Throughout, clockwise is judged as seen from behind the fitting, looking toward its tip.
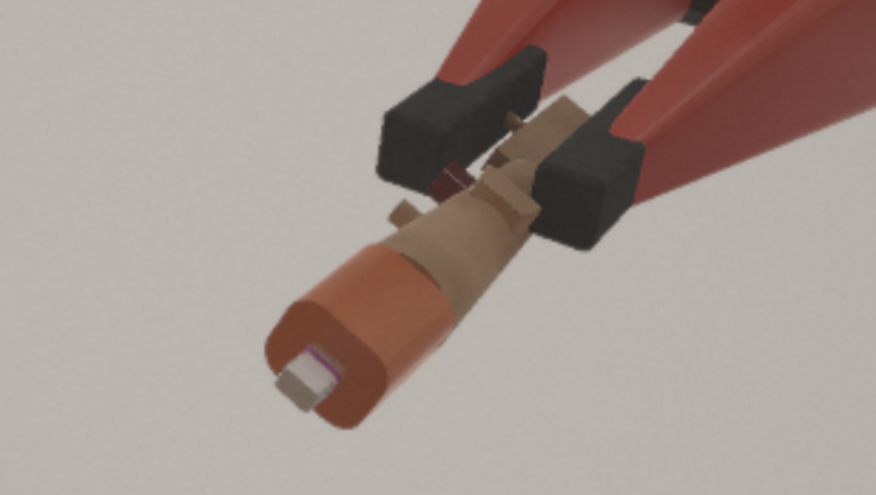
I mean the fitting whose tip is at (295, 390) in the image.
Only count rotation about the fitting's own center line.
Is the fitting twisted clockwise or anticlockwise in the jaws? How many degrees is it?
24 degrees anticlockwise

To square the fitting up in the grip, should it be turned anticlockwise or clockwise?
Clockwise

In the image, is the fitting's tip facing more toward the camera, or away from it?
Toward
